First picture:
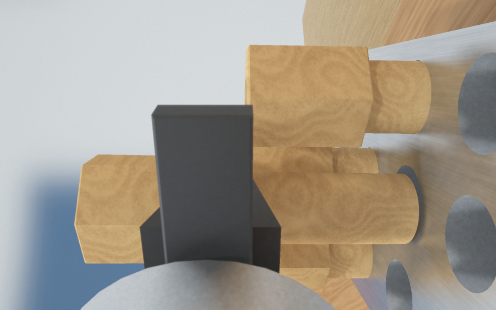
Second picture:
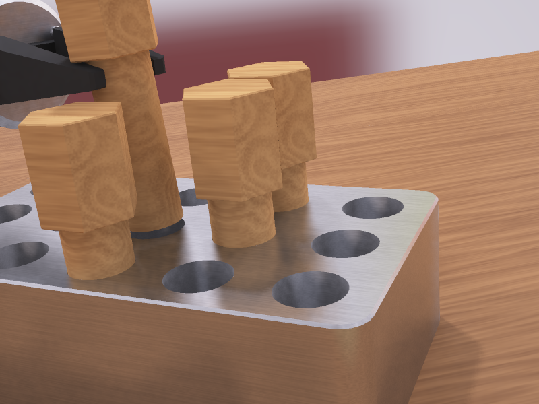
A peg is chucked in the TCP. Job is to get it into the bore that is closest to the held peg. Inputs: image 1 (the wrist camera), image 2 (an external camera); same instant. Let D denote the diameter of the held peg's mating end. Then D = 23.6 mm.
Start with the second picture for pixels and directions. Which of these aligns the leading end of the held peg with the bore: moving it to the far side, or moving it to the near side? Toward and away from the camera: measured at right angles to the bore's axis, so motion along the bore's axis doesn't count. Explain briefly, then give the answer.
The second picture: tip at (154, 219), bore at (154, 226)
The first picture: tip at (401, 208), bore at (405, 200)
Let g be the gap along the axis, d the offset away from the second picture's camera, and s the offset to the right in the second picture
s ≈ 0.3 mm
In the second picture it looks 2.7 mm out along the axis: 0.93 g + 0.36 d = 2.7
In the first picture it looks 2.8 mm across the axis (down is positive): 0.94 d + 0.34 s = 2.8
Solving: g = 1.8 mm, d = 2.9 mm
=> Near side
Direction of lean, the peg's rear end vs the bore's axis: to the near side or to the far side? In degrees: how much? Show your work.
If it were straight, the peg would be seen about 70° from end-on
It's seen about 70° from end-on
Its rear end leans 70 - 70 = 0°
=> 0°
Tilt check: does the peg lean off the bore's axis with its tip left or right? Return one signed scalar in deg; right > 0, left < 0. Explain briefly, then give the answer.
Tip at (154, 219)
50 mm back along its center line: (126, 96)
If it were straight, that would be at (133, 96)
The difference has a component of 7.3 px left
At about 2.72 px/mm, that's 7.3 / 2.72 = 2.7 mm
Its rear end leans asin(2.7 / 50) = 3° that way, so its tip points right
=> 3
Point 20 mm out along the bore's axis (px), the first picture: (347, 199)
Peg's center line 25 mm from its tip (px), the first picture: (329, 208)
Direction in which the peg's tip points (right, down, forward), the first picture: [1.00, 0.02, 0.09]
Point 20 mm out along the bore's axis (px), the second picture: (146, 179)
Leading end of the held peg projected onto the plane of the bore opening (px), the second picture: (154, 224)
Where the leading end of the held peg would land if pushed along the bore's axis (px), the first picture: (407, 208)
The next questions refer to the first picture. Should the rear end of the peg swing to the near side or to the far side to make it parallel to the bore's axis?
Far side
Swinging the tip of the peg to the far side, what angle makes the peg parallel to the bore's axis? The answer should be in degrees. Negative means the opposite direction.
-3
